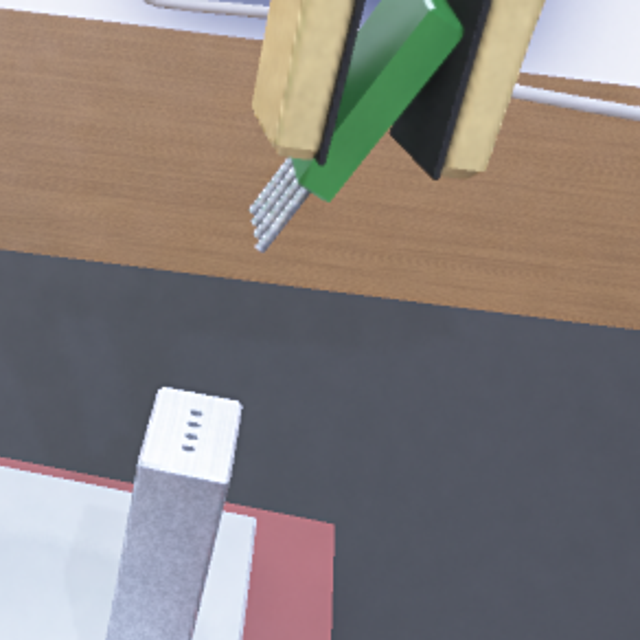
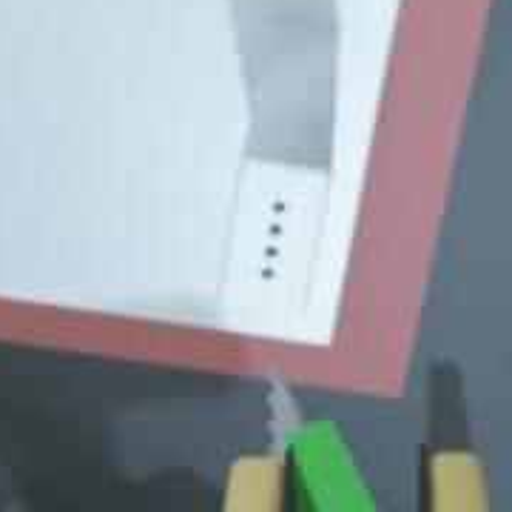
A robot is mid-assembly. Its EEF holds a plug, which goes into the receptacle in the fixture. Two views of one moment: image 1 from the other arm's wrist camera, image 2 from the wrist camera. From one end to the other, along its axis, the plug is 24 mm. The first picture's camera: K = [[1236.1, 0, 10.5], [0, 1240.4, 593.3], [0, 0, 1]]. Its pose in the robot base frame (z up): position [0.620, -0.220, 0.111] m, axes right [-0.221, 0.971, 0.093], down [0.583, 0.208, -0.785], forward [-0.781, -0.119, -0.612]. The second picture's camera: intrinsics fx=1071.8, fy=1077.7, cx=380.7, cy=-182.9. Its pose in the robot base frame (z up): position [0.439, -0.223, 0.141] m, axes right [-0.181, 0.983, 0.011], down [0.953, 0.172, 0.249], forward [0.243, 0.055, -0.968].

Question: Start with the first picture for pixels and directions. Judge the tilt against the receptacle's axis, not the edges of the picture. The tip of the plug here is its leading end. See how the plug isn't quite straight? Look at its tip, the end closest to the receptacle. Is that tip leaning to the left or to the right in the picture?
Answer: Left
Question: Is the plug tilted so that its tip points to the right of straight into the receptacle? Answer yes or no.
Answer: no
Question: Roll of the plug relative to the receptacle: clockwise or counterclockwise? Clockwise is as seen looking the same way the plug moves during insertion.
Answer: counterclockwise
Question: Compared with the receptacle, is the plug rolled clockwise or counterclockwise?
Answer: counterclockwise
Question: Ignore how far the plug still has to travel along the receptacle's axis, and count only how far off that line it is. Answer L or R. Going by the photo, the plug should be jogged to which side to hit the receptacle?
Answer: L
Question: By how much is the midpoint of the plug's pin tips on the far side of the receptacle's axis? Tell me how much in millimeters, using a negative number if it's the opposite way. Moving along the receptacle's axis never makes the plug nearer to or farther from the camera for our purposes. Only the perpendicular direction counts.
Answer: 0
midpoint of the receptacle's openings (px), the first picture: (192, 429)
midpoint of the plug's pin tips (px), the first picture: (256, 230)
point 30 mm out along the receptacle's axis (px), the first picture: (255, 135)
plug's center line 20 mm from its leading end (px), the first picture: (405, 37)
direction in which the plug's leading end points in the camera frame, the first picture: [-0.50, 0.62, 0.60]
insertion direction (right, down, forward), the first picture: [-0.09, 0.78, 0.61]
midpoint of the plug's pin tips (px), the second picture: (274, 410)
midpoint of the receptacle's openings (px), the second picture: (273, 241)
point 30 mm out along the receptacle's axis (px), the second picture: (237, 504)
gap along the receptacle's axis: 21 mm
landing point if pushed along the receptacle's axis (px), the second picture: (293, 240)
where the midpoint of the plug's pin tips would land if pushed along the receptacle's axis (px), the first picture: (211, 431)
